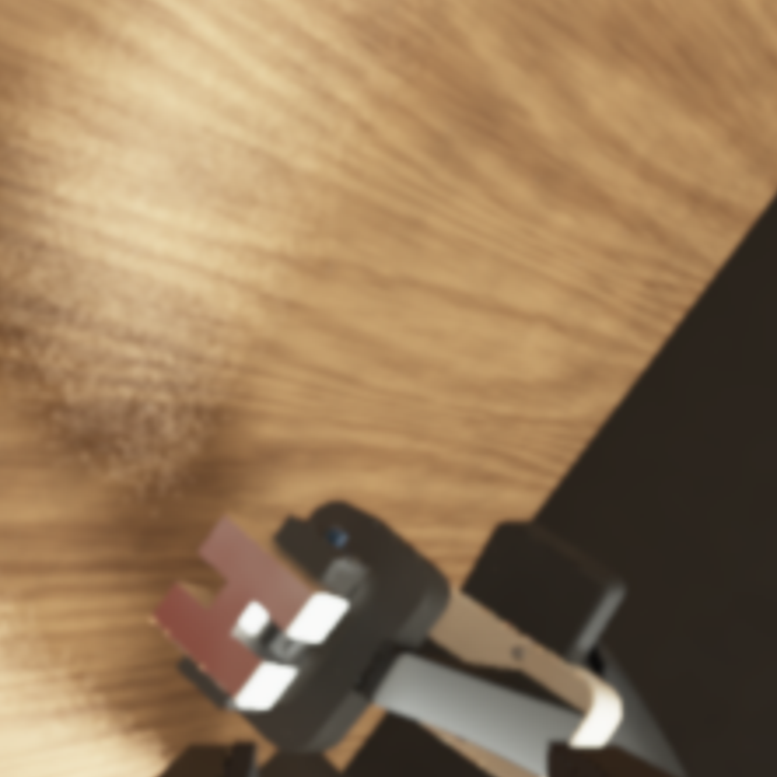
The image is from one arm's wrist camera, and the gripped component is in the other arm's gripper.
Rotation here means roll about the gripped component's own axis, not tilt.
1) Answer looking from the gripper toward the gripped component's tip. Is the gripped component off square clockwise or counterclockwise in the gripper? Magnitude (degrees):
6.2° counterclockwise

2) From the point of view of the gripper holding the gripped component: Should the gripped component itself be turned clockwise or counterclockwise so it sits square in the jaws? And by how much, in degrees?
6.2° clockwise

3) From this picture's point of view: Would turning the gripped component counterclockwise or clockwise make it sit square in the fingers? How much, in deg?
6.2° counterclockwise

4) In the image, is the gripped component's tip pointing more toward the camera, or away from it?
Toward
